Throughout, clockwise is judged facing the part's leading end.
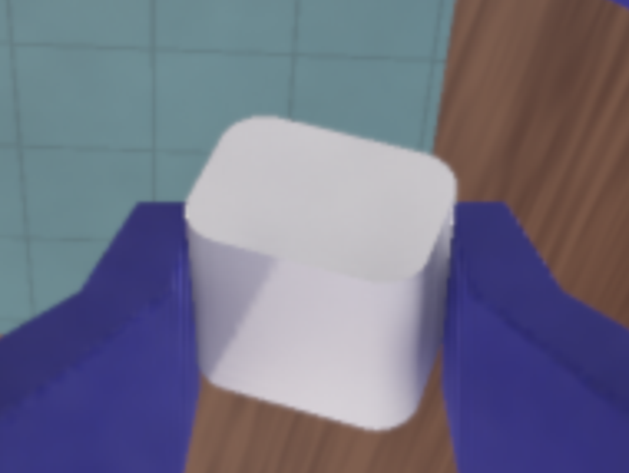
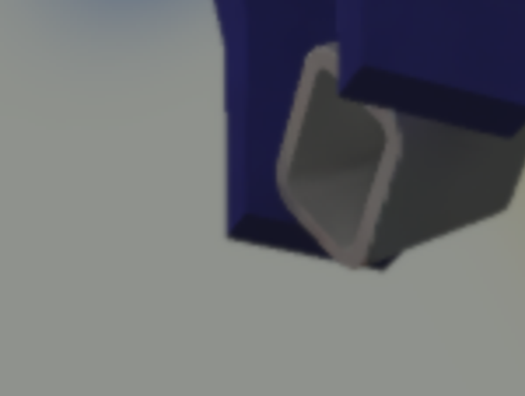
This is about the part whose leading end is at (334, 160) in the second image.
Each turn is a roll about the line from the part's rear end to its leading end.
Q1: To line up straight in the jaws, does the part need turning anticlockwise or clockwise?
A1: clockwise
